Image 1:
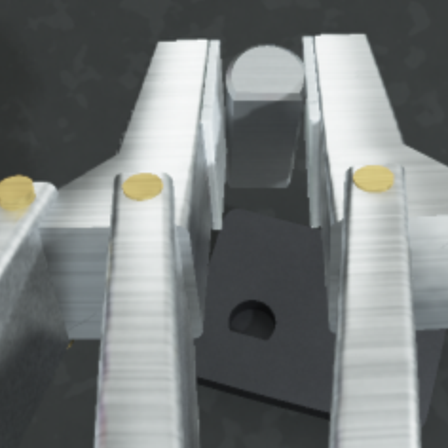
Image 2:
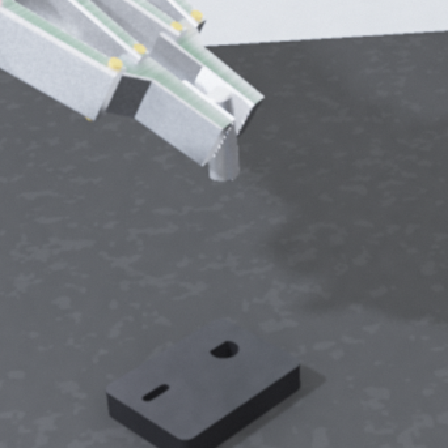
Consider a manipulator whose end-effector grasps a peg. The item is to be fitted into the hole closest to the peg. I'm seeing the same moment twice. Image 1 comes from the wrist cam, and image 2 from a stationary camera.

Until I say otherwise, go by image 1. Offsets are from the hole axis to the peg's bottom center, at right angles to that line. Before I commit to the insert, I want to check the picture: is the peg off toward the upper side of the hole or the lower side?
It's off toward the upper side in the picture.
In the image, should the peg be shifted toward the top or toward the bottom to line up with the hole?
Toward the bottom
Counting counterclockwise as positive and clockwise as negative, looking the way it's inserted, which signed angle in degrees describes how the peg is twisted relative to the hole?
17°
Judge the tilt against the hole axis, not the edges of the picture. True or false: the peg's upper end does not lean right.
false
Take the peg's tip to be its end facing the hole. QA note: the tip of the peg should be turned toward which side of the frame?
Right
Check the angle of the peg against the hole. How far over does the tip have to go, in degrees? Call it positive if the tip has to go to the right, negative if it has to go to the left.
+2°
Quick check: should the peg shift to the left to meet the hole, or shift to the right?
It should shift to the left.
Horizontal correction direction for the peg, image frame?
left
